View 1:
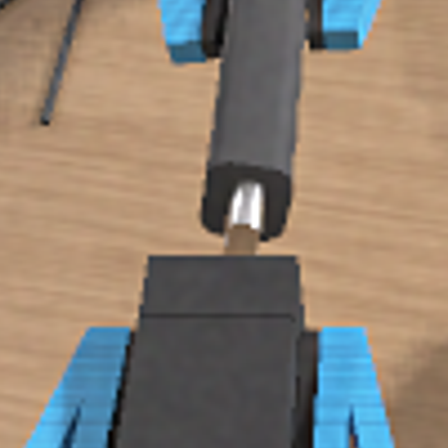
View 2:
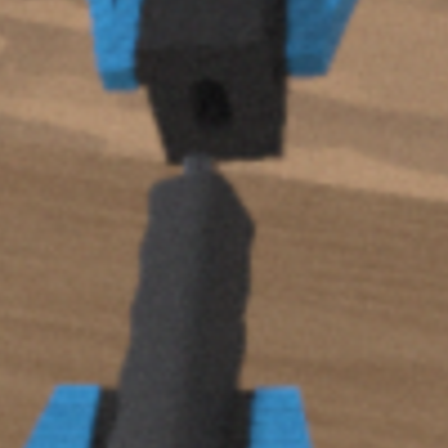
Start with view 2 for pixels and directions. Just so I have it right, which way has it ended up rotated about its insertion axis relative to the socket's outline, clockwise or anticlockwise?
Anticlockwise
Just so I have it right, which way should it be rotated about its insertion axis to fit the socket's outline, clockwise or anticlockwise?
Clockwise
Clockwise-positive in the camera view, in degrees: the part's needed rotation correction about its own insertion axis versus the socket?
13°
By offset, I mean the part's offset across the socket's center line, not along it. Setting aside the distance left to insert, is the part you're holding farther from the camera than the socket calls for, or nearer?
Farther
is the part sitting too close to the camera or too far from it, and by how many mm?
too far from the camera, 1.5 mm
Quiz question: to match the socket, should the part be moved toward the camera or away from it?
Toward it
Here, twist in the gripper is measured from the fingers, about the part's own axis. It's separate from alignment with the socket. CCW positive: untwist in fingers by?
-19°
